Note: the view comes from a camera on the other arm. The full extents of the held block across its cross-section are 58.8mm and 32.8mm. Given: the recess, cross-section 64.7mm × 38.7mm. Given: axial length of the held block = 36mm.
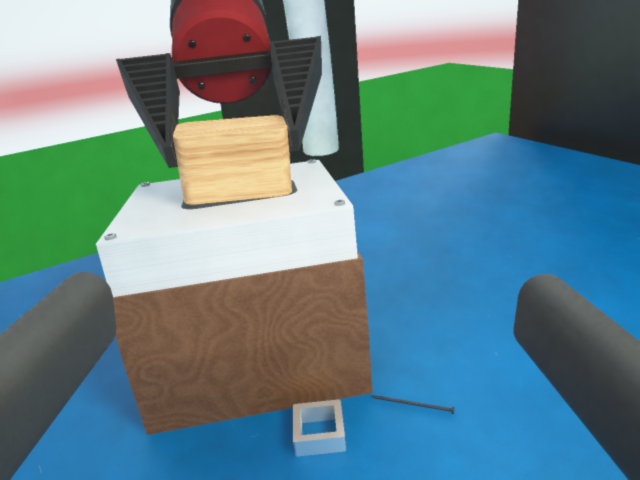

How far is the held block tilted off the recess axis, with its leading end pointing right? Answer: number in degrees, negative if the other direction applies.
-2.5
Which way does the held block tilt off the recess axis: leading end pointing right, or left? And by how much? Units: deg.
2.5° left
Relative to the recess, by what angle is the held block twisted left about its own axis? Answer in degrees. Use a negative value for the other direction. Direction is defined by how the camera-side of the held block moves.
0.0
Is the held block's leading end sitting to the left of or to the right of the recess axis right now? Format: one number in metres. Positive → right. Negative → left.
-0.001
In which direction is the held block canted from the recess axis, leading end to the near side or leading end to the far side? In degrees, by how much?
6.4° to the far side
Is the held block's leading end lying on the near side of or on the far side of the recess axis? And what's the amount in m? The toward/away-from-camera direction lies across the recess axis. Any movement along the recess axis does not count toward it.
Hard to tell from this view: somewhere between 0.007 m to the near side and 0.003 m to the far side. I'd look again from closer, or from another side.
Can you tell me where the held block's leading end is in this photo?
(238,189)
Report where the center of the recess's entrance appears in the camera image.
(239,193)
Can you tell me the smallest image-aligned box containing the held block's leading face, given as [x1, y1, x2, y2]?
[183, 175, 293, 205]
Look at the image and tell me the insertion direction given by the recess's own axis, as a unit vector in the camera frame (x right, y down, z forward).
[0.11, 0.93, 0.36]
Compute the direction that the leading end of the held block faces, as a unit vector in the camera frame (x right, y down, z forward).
[0.04, 0.89, 0.45]
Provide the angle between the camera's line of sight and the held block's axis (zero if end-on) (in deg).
69.3
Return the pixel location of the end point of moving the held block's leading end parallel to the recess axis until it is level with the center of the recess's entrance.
(239,194)
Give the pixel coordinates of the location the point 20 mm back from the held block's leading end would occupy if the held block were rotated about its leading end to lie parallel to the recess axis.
(232,154)
